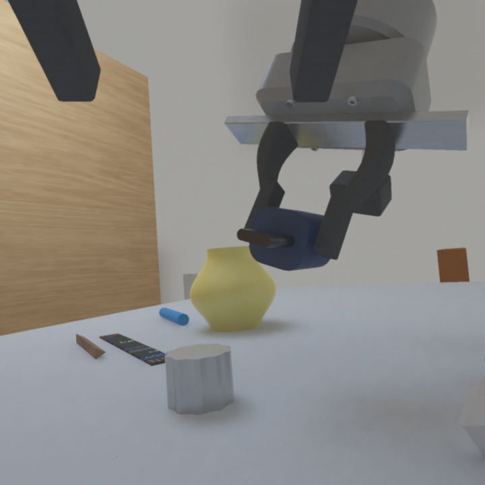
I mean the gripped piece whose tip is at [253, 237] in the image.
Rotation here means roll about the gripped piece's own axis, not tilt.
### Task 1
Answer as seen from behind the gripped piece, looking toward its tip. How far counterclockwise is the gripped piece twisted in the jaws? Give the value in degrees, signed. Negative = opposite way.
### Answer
3
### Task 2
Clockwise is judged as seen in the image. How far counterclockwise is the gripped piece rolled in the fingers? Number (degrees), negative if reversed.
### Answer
-3
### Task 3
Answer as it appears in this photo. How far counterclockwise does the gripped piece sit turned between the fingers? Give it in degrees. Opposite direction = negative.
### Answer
-3
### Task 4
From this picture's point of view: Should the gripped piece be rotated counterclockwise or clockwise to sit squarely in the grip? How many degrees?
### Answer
3 degrees counterclockwise
